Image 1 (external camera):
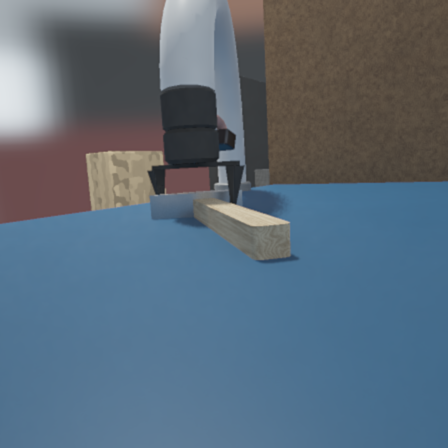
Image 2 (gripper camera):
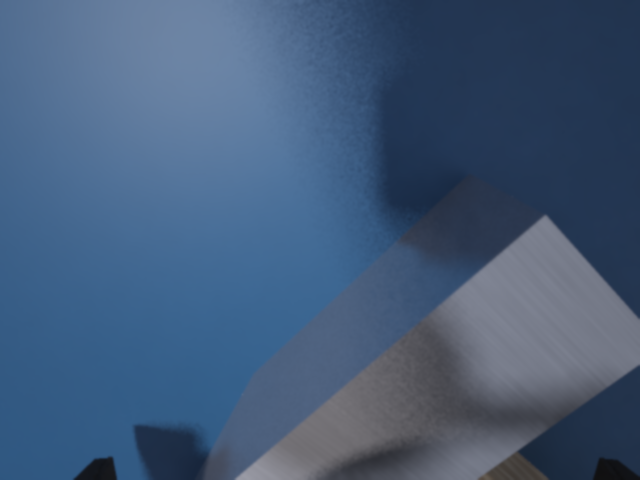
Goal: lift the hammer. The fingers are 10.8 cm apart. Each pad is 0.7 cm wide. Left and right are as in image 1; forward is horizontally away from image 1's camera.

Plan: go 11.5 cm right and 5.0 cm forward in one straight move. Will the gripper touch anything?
No.
